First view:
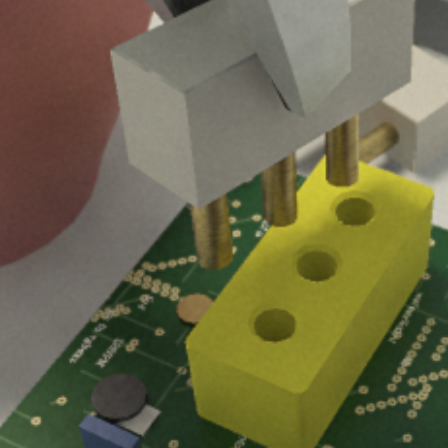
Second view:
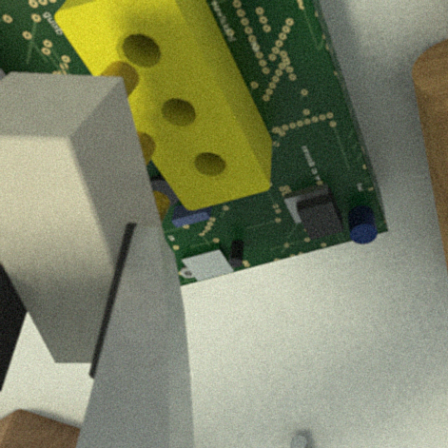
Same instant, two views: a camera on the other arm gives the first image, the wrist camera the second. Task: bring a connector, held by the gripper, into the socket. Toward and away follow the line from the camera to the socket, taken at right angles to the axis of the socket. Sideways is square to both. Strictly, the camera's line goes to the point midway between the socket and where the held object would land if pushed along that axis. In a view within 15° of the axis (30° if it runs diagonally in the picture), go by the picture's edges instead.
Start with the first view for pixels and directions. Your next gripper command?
Swing the connector's tail end 7° toward the viewer, pivoting on its leading end. Turn it 17° anticlockwise, as seen from its tail end. Move the connector 4.7 mm to the right and 2.8 mm toward the viewer. Then slide it straight in.
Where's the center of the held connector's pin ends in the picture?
[281, 216]
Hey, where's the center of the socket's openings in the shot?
[316, 262]
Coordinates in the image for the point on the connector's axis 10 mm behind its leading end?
[277, 156]
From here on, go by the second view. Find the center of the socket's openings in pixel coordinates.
[178, 114]
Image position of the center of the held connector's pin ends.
[141, 143]
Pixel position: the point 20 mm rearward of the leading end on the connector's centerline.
[95, 214]
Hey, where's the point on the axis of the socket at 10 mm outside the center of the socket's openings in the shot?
[168, 146]
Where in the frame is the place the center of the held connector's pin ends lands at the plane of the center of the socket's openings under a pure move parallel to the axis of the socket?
[148, 122]
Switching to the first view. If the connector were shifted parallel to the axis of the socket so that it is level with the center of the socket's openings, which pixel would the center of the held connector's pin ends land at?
[282, 249]
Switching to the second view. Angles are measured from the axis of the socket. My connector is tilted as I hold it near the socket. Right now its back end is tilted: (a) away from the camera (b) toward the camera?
b
